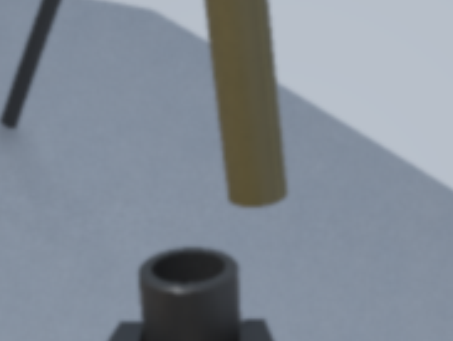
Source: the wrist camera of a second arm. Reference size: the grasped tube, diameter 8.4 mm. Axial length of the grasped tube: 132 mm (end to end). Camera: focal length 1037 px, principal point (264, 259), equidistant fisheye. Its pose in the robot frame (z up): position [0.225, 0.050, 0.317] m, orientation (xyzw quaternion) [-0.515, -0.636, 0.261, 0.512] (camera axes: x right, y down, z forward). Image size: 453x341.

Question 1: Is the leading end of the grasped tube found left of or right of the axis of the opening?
right
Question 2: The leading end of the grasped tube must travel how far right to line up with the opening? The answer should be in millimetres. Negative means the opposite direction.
-10.2
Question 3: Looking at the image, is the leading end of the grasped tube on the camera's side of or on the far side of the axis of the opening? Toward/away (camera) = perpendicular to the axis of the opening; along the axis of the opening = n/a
far side
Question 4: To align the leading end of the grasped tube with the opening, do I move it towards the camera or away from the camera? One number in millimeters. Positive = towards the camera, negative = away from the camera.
1.6
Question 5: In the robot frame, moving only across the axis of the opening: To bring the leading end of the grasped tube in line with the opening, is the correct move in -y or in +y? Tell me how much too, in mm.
-y, 9.3 mm
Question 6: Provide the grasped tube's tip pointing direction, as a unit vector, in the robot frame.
[-0.07, 0.47, -0.88]
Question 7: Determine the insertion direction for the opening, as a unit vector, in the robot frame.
[-0.04, 0.40, -0.91]
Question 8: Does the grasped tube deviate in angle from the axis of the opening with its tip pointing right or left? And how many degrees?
right, 4 degrees
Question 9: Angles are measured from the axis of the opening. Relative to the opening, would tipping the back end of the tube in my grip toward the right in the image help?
Yes
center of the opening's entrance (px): (188, 267)
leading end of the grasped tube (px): (257, 195)
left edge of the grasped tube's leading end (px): (228, 198)
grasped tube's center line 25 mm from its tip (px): (238, 22)
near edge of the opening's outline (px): (187, 283)
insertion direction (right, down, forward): [0.02, 0.91, 0.42]
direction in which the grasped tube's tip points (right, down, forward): [0.10, 0.89, 0.46]
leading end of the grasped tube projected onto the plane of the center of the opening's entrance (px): (259, 259)
